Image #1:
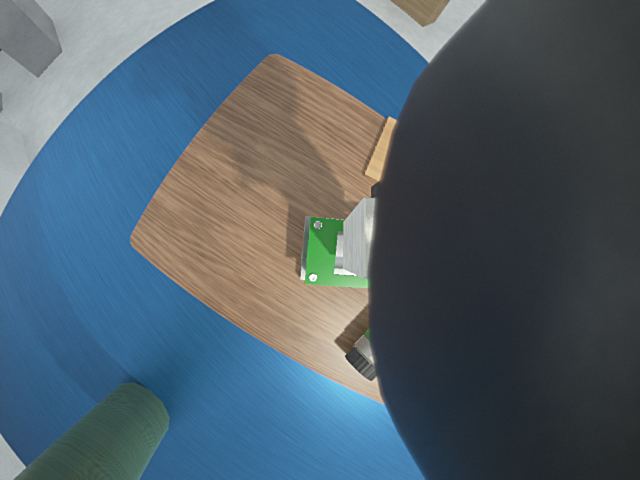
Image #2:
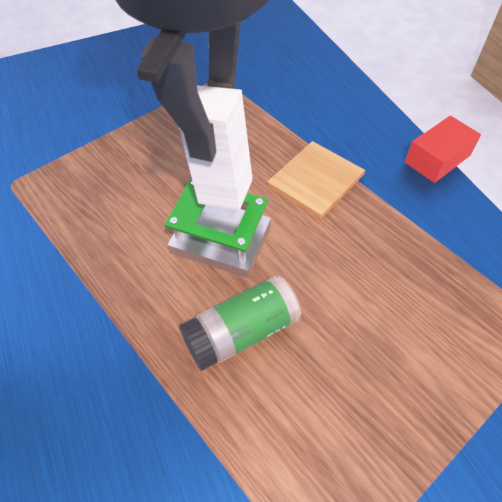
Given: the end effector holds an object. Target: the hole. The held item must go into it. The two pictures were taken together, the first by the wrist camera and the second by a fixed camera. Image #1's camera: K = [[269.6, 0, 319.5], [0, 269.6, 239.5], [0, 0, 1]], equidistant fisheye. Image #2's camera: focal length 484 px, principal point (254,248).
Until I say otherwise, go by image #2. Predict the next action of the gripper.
Tilt the object's rear end 3.0° to the right and 7.4° toward the viewer, pivoting on its tip. Roll it 4.2° clockwise, as seen from its rear end. Shift the object 4.8 mm to the left and 6.4 mm toward the viewer. Then push it straight in.
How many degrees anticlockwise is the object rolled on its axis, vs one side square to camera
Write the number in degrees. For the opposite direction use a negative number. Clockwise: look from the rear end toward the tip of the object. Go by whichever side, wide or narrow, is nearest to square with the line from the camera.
-26.3
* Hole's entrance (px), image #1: (357,254)
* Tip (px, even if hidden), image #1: (366,245)
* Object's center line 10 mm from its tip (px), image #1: (369,245)
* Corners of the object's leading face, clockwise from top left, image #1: (344,222), (387,223), (387,268), (343,268)
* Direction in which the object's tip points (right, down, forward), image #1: [-0.02, 0.06, 1.00]
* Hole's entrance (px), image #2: (222,213)
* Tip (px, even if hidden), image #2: (225,191)
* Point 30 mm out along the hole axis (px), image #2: (218,188)
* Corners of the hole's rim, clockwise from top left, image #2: (211,191), (249,202), (233,235), (194,223)
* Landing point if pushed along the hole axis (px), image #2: (227,205)
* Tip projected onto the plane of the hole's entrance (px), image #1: (359,244)
